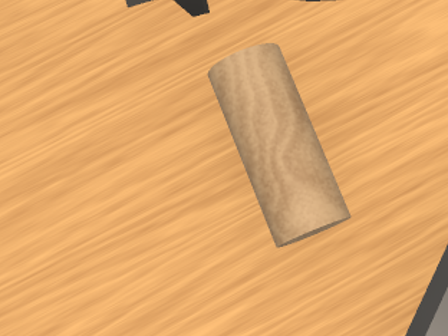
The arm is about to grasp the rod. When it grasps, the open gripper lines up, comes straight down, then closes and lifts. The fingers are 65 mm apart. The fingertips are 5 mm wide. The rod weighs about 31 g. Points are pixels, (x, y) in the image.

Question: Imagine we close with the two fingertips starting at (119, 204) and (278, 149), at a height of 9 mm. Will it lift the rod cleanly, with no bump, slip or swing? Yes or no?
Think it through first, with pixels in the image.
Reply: Way in: a finger hits the rod at (281, 143).
Answer: No
